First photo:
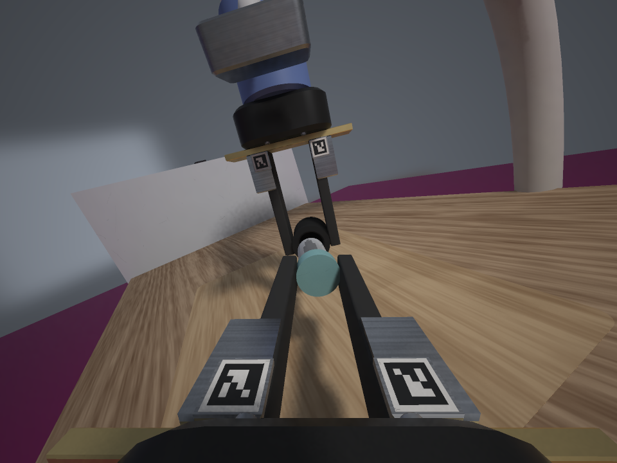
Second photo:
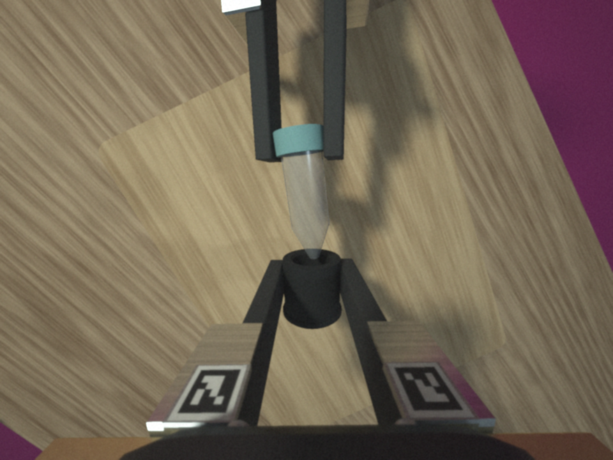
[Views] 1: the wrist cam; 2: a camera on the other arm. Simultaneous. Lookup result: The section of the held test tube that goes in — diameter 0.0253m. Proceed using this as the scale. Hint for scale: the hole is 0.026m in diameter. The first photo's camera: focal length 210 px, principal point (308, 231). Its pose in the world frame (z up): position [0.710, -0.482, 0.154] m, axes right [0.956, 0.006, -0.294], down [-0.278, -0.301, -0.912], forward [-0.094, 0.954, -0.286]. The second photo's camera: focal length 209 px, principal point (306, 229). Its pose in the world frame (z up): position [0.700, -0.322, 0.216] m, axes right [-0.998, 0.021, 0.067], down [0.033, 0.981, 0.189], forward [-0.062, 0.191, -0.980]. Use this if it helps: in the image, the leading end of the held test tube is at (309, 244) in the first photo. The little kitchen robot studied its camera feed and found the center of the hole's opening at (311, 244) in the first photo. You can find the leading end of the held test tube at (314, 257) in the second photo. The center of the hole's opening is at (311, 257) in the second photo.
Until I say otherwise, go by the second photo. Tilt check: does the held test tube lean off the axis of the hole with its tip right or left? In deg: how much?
Right, 6°
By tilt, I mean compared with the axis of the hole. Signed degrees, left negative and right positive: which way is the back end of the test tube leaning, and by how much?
-6°
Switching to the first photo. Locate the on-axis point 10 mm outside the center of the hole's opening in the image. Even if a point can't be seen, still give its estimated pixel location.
(311, 247)
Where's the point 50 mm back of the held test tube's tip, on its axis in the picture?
(314, 260)
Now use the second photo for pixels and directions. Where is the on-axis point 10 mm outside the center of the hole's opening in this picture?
(311, 243)
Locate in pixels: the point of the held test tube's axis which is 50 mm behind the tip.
(305, 184)
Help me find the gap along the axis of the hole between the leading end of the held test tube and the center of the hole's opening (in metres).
0.0005 m
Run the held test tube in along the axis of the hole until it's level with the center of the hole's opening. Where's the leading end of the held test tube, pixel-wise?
(314, 257)
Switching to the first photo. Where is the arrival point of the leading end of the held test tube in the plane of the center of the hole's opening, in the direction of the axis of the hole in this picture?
(309, 244)
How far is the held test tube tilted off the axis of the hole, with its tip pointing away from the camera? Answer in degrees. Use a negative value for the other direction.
4
